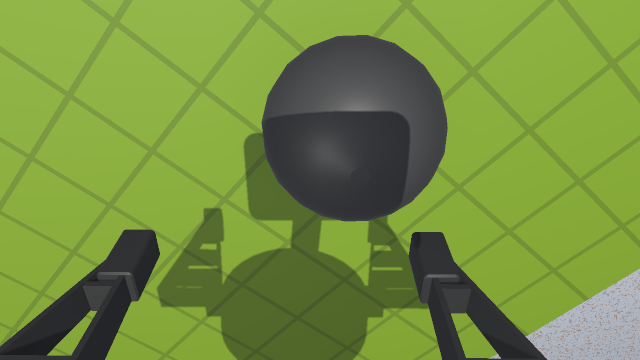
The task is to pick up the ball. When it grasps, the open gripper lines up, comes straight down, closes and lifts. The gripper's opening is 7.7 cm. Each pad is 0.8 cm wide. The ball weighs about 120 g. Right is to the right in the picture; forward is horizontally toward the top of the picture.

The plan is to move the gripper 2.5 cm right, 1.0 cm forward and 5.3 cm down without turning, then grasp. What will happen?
It's held firmly, and lifts cleanly.
